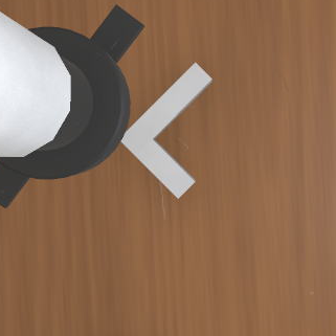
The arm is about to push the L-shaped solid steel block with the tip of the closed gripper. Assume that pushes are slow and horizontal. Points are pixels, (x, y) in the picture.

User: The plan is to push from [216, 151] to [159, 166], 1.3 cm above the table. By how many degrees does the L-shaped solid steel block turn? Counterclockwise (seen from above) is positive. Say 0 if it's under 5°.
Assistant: -21
